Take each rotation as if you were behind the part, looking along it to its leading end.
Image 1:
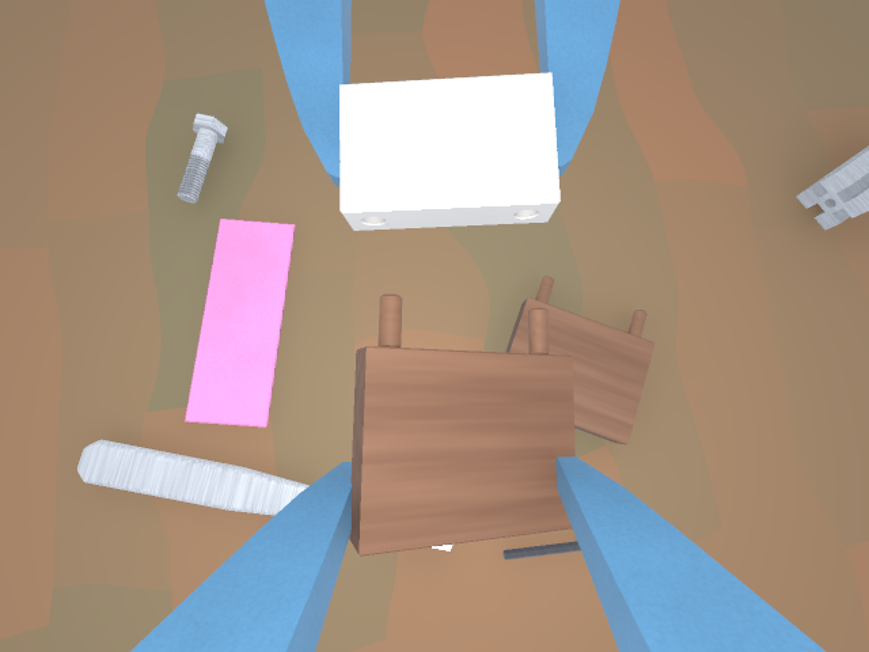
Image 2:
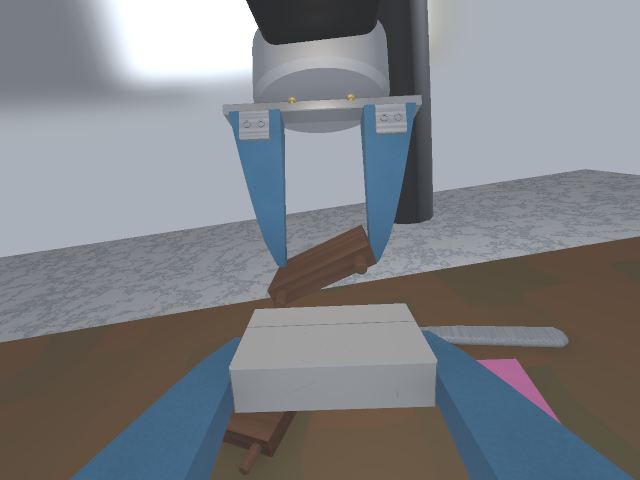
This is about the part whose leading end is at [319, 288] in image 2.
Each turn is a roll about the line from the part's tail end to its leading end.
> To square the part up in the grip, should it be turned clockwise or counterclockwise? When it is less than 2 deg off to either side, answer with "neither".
Counterclockwise
